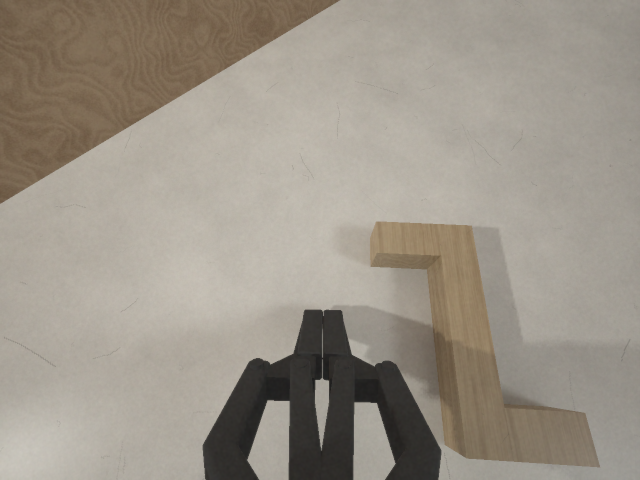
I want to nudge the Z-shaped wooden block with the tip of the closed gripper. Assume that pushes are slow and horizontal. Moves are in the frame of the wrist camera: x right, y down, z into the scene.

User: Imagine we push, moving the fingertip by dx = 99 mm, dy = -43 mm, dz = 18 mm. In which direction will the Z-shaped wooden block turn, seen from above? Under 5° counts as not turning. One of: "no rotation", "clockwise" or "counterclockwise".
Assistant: clockwise

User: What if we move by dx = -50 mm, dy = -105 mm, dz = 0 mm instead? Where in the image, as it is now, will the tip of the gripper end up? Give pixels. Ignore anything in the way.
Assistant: [224, 112]

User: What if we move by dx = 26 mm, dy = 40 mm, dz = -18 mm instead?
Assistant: [381, 420]
